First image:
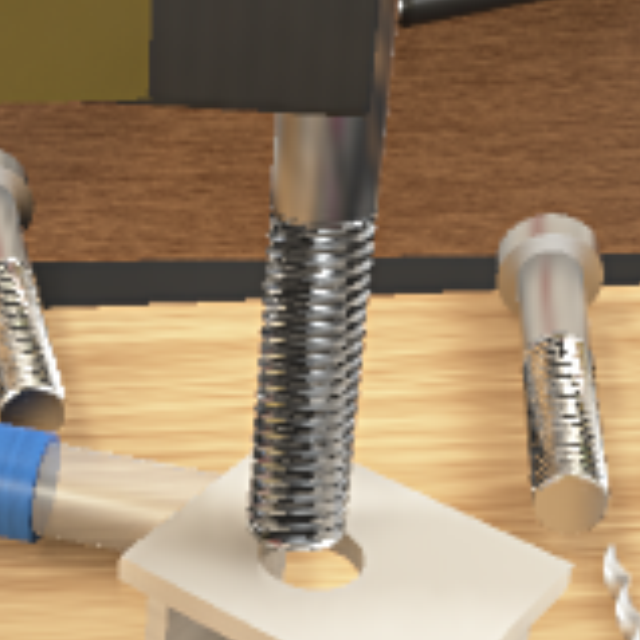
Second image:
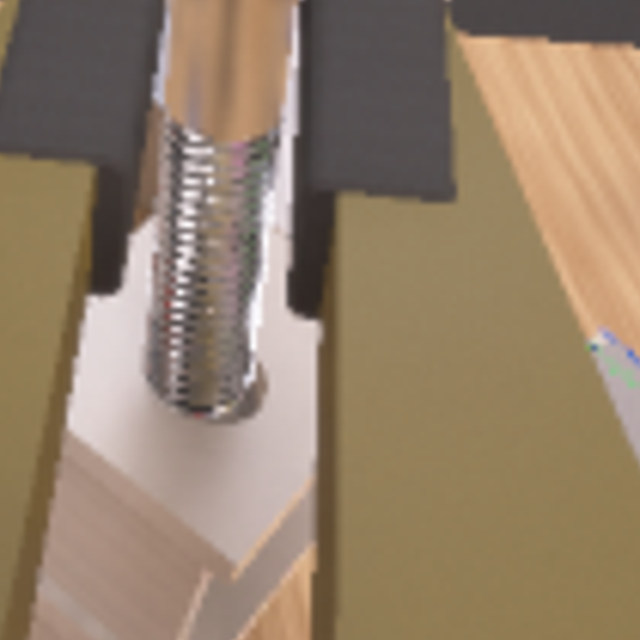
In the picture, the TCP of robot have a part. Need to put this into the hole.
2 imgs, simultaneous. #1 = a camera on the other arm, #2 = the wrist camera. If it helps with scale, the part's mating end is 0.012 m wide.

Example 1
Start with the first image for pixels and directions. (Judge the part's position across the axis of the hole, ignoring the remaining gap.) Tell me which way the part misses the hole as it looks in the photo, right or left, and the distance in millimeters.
Left, 2.2 millimeters

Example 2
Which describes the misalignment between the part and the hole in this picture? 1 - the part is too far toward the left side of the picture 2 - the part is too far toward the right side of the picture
1

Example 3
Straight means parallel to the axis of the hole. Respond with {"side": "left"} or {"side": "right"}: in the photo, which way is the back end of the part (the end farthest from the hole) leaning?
{"side": "left"}

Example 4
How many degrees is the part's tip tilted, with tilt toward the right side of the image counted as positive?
2°

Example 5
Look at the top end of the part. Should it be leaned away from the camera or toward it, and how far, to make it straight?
Toward the camera, 9 degrees

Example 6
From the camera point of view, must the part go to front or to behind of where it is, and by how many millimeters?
To front, 2.1 mm

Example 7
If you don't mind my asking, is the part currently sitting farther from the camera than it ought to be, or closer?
farther
